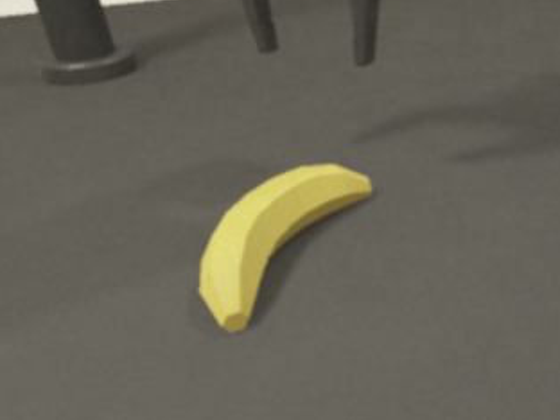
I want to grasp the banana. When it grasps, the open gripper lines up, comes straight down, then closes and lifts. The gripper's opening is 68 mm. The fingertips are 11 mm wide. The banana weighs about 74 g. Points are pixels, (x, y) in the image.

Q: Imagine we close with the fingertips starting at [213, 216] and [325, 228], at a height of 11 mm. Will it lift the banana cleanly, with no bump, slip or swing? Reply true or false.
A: true
